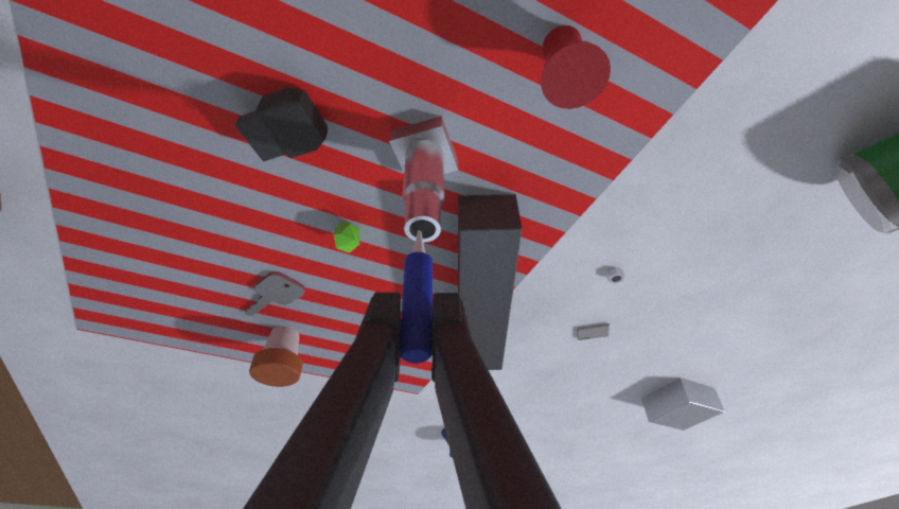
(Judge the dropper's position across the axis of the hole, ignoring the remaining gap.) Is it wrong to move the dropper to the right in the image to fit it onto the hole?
No
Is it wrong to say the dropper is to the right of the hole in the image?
Yes
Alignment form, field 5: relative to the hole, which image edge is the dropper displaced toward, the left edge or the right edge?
Left edge
